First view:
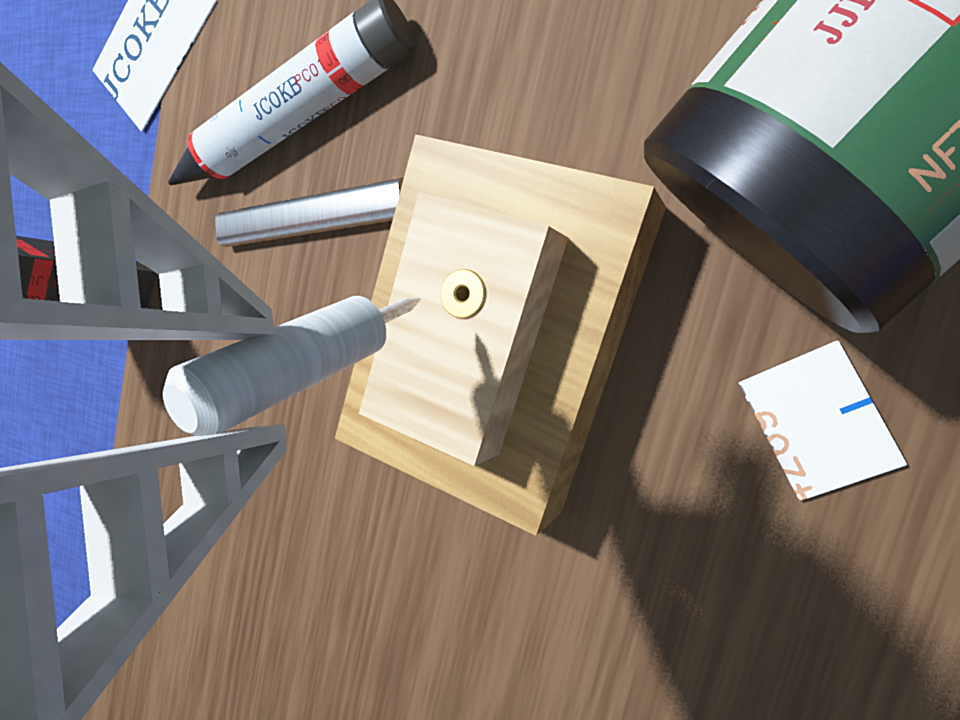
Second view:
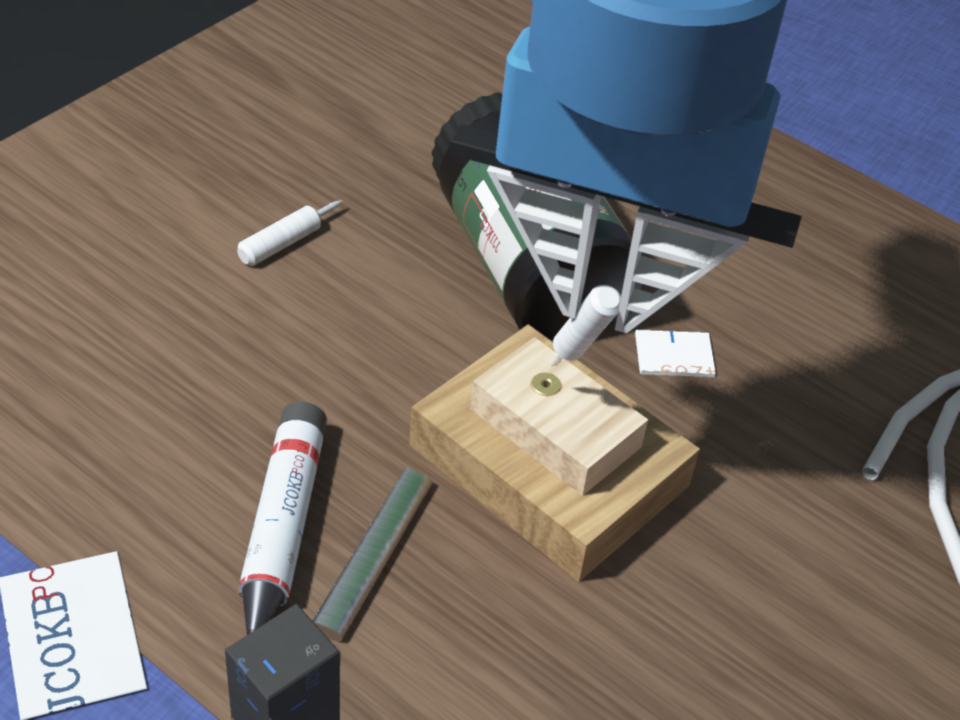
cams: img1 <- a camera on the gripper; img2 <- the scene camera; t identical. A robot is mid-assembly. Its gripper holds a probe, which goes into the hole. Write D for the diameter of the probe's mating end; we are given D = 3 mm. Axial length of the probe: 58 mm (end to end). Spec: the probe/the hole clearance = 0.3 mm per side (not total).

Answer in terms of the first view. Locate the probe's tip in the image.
(420, 299)
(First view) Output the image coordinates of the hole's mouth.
(461, 293)
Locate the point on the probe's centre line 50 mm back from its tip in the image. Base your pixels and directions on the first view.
(224, 388)
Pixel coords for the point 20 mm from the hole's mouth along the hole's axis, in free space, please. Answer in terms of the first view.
(419, 286)
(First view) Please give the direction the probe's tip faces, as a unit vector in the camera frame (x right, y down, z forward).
[0.54, -0.36, 0.76]
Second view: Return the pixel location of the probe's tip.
(551, 366)
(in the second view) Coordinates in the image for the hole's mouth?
(546, 383)
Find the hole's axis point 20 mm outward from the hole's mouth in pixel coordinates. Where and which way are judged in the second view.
(551, 346)
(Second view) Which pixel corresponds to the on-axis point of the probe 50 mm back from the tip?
(600, 307)
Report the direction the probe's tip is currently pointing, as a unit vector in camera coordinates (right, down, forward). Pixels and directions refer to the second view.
[-0.30, 0.41, 0.86]
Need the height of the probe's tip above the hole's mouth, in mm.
13.5 mm
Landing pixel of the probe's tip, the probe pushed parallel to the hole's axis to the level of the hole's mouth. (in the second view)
(547, 390)
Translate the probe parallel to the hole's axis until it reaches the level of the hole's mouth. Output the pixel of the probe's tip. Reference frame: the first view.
(448, 302)
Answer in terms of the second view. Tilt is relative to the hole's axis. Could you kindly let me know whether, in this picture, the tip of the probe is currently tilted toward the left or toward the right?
The tip is tilted toward the left.
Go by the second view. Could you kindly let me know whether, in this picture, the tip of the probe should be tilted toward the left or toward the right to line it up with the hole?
The tip should be tilted toward the right.
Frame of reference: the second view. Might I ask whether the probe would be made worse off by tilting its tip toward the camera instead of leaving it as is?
No
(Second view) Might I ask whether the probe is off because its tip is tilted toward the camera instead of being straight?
No
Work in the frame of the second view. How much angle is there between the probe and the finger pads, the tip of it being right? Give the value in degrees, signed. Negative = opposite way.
-18.0
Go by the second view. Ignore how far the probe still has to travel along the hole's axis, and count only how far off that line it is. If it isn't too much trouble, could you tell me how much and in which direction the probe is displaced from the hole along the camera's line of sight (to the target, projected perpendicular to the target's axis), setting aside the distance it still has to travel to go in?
3.9 mm toward the camera
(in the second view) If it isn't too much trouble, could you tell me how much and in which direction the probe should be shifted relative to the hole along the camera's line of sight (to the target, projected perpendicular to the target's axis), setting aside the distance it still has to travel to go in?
3.9 mm away from the camera
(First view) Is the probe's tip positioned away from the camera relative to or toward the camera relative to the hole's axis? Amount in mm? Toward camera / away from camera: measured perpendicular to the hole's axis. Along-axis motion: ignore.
away, 3.1 mm
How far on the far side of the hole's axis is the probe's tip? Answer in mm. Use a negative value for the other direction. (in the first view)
3.1
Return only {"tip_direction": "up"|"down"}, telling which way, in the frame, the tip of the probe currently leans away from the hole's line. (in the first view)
{"tip_direction": "up"}
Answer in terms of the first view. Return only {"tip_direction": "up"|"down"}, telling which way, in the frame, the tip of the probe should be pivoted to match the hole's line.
{"tip_direction": "down"}
